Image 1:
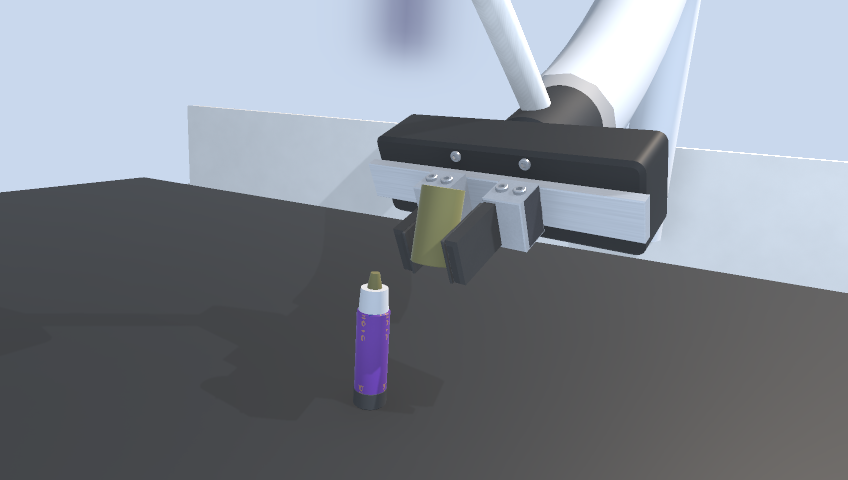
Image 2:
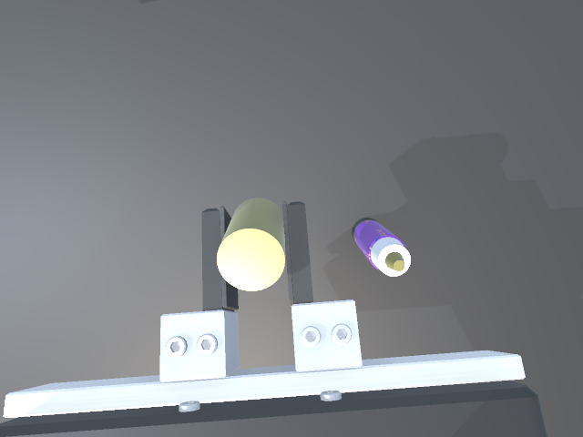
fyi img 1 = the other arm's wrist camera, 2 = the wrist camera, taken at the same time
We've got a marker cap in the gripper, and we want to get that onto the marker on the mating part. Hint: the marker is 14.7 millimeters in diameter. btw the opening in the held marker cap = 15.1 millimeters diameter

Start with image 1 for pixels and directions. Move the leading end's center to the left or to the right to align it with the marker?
Left
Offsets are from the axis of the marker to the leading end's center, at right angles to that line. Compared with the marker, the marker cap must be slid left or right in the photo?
Left
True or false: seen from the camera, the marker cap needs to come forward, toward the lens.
False
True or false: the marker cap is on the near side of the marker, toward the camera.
True
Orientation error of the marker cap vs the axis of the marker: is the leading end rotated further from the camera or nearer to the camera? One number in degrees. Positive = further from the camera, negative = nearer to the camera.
-8
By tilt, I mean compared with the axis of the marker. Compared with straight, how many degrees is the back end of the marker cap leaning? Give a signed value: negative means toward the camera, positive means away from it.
+8°
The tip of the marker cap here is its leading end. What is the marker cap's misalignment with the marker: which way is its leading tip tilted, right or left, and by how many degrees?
Left, 5 degrees
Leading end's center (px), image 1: x=432, y=263
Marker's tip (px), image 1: x=375, y=272
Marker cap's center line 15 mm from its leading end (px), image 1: x=437, y=225
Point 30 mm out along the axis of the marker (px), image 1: x=378, y=211
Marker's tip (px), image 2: x=399, y=265
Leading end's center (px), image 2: x=258, y=223
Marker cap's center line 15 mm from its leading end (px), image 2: x=255, y=239
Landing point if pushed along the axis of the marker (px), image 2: x=263, y=214
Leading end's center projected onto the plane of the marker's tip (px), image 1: x=428, y=312
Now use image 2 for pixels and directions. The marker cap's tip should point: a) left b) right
b
